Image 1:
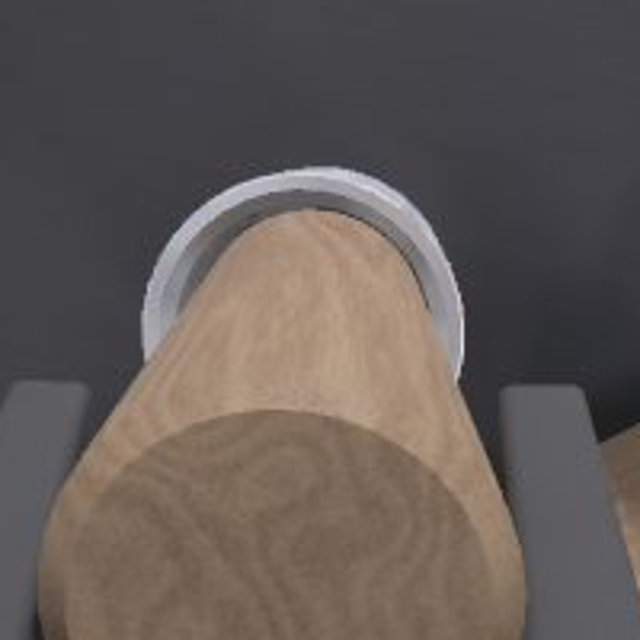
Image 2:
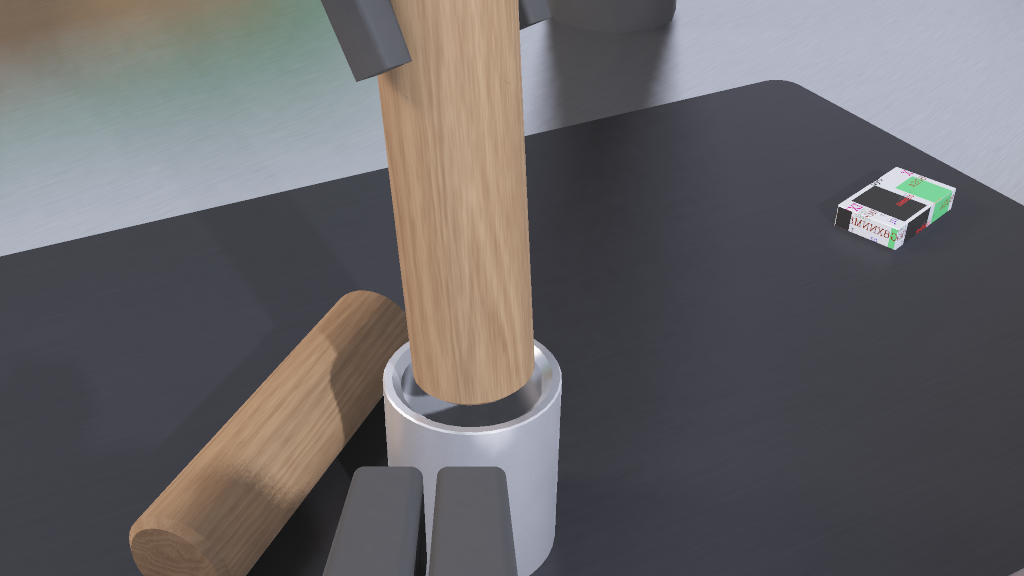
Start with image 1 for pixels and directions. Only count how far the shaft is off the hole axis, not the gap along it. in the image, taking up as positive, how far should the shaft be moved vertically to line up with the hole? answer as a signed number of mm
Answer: -2.4 mm
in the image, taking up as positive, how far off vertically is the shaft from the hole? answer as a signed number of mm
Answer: +2.4 mm
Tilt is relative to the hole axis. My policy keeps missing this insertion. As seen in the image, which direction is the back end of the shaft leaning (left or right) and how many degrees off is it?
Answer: Right, 2 degrees
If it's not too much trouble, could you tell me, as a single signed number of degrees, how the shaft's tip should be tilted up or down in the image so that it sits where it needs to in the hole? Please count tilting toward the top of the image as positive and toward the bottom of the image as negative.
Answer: -2°
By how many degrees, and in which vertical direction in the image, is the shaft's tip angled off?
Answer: 2° up
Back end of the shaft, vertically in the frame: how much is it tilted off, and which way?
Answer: 2°, down
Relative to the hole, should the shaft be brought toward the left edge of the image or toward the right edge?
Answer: It should be brought toward the left edge.
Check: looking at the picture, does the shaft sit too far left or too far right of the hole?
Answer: Too far right
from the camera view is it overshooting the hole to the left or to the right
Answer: to the right
